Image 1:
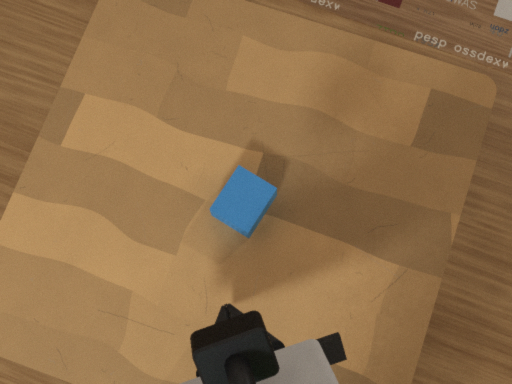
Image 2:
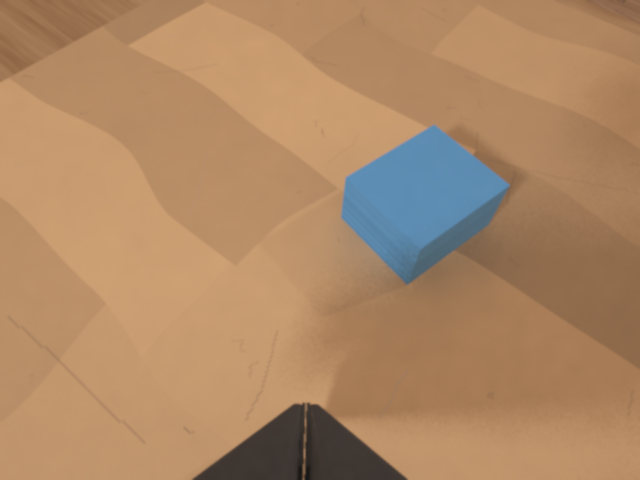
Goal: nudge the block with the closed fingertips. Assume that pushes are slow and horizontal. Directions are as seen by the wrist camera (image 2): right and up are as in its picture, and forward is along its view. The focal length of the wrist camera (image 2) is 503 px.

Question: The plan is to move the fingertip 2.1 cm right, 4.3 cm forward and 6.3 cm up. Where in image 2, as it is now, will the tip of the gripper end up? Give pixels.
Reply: (368, 196)

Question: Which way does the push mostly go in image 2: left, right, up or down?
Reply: up

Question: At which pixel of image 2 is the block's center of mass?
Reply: (421, 202)

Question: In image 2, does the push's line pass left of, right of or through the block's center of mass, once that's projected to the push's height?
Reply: Left of it

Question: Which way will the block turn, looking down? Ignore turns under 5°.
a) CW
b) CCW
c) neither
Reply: a

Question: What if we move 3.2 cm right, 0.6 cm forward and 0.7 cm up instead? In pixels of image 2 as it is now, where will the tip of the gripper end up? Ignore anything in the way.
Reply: (421, 389)
